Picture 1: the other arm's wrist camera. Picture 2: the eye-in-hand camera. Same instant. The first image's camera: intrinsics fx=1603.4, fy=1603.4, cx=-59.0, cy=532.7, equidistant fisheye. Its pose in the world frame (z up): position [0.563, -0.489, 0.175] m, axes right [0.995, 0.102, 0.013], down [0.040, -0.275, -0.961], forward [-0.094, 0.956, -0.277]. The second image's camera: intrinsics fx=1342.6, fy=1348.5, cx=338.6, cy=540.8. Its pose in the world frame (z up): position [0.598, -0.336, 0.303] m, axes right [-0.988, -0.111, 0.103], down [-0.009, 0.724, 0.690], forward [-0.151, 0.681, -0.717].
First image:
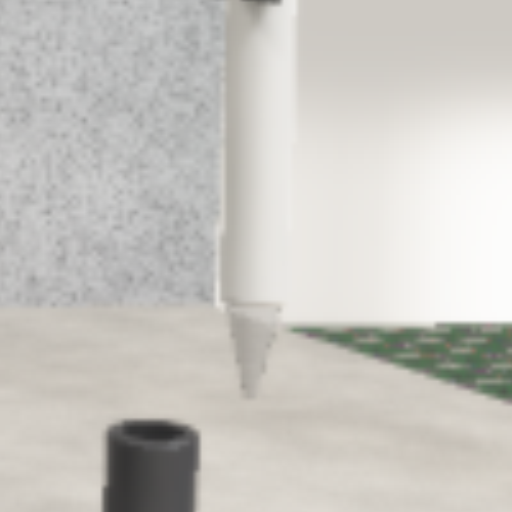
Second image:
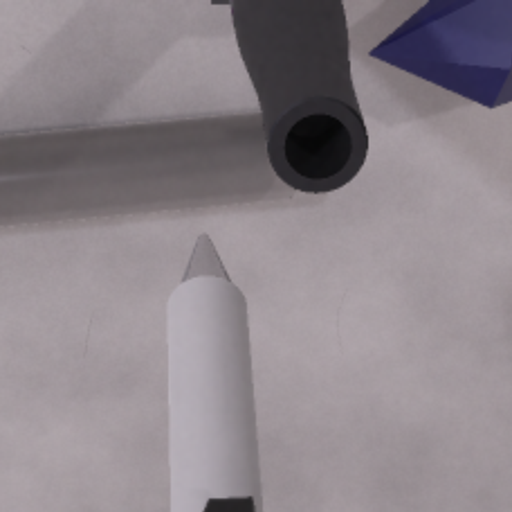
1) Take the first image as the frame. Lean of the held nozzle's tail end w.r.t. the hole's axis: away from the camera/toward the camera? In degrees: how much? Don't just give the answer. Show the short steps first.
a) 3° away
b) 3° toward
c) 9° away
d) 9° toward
If it were straight, the held nozzle would be seen about 75° from end-on
It's seen about 84° from end-on
Its tail end leans 84 - 75 = 9° away from the camera, so its tip points toward the camera
=> c
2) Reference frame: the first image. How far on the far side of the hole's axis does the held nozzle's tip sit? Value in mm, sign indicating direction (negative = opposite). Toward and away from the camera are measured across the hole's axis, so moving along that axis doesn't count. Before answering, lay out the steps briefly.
The first image: tip at (249, 398), hole at (153, 431)
The second image: tip at (203, 238), hole at (318, 147)
Let g be the gap along the axis, d the offset away from the first image's camera, and s the offset to the right in the first image
s ≈ 15.2 mm
In the first image it looks 6.2 mm out along the axis: 0.96 g + 0.28 d - 0.01 s = 6.2
In the second image it looks 8.9 mm out along the axis: 0.41 g + 0.85 d - 0.34 s = 8.9
Solving: g = 2.1 mm, d = 15.5 mm
=> +15.5
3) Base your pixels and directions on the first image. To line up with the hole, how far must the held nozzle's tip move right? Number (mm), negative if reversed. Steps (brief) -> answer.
Tip at (249, 398), hole at (153, 431)
Gap along the axis ≈ 2.1 mm
Pushed straight in, it lands at (248, 411)
Its miss has a component of 93.8 px right
Scale that way ≈ 6.19 px/mm
Offset = 93.8 / 6.19 = 15.2 mm
=> -15.2
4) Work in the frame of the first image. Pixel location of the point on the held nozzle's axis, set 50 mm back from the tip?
(259, 95)
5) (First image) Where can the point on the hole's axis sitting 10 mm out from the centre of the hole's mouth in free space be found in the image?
(156, 369)
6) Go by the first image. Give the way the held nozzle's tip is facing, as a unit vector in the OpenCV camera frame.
[-0.02, 0.98, 0.19]
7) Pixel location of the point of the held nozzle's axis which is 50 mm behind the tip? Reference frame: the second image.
(215, 479)
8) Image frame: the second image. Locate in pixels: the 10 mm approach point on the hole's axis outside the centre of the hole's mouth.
(325, 176)
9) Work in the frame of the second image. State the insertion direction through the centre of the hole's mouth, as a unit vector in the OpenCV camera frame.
[-0.11, -0.64, 0.76]
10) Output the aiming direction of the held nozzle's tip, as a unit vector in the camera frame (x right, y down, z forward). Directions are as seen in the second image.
[-0.10, -0.75, 0.66]
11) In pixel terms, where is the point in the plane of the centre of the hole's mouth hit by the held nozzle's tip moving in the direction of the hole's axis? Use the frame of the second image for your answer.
(203, 232)
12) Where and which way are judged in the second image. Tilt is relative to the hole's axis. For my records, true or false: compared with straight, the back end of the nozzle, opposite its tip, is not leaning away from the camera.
False
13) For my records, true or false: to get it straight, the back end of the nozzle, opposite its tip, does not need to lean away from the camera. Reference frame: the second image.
True
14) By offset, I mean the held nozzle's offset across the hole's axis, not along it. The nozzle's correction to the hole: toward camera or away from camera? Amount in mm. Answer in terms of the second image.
Toward camera, 10.9 mm.
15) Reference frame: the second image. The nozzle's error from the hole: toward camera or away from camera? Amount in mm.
Away from camera, 10.9 mm.
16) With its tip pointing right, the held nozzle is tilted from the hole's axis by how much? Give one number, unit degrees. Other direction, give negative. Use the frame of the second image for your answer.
+1
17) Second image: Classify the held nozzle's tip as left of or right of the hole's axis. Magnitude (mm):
Left, 18.7 mm
